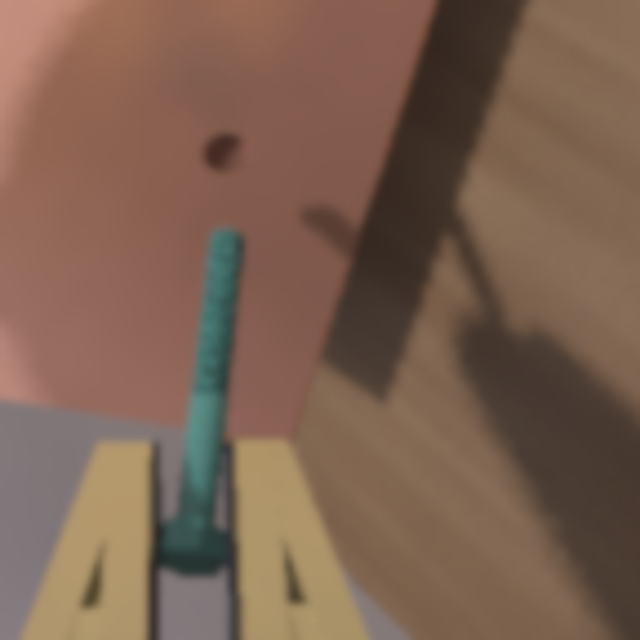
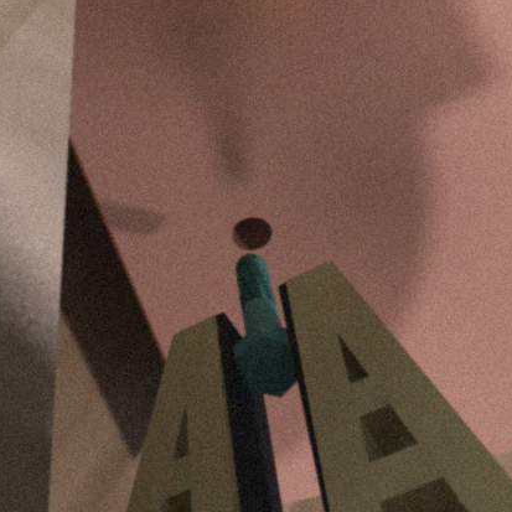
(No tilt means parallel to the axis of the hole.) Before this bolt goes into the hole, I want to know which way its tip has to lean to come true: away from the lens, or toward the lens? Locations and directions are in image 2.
Toward the lens

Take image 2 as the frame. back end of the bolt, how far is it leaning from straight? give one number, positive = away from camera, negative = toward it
-21°

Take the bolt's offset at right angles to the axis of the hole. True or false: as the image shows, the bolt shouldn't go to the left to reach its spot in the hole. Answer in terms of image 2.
True

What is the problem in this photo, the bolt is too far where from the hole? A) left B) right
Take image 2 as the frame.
A

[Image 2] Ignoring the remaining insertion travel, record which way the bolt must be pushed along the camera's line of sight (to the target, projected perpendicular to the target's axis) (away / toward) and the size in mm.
Away, 2.0 mm

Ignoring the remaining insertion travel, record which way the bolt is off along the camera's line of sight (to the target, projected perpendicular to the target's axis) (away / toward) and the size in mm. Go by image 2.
Toward, 2.0 mm
